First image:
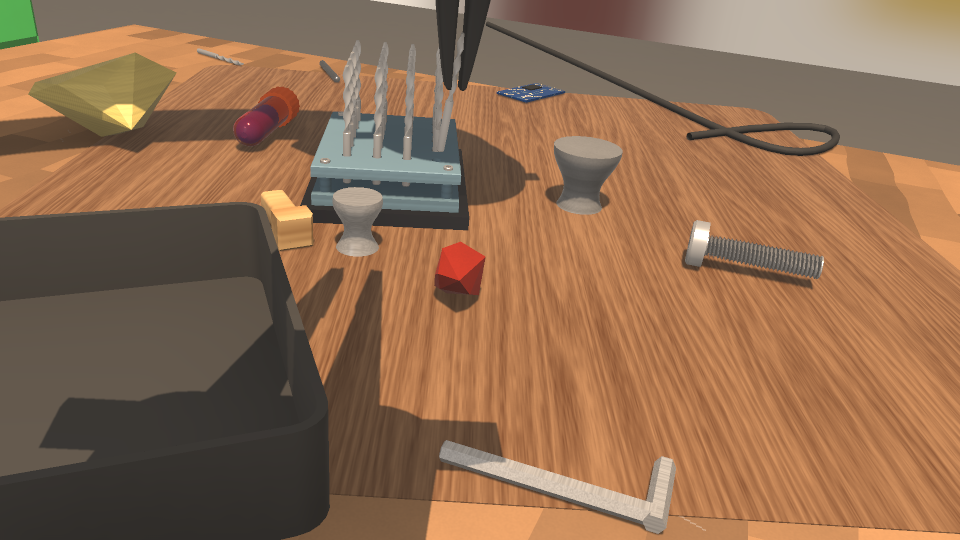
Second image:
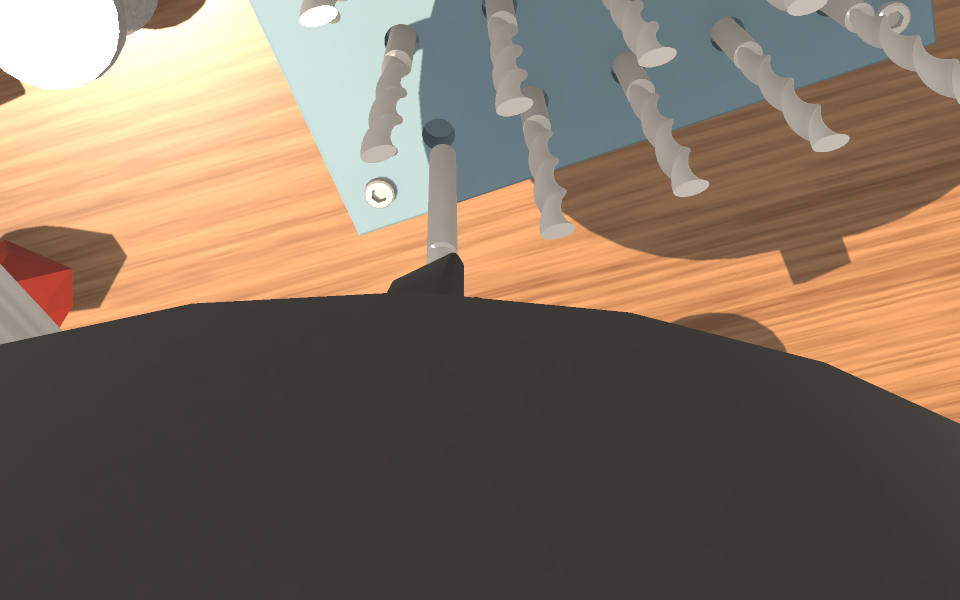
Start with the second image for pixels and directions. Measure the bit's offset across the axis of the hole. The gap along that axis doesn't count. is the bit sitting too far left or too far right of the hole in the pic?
too far right
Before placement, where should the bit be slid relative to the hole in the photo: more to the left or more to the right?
It should be slid more to the left.
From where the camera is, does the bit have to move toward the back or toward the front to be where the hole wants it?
front
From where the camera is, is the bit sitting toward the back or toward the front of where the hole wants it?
back
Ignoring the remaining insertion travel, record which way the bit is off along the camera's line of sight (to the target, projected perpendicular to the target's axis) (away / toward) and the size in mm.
Away, 1.1 mm
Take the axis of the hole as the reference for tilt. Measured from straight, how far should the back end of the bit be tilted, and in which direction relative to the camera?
7°, toward the camera
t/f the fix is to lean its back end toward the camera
true
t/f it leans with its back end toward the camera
false
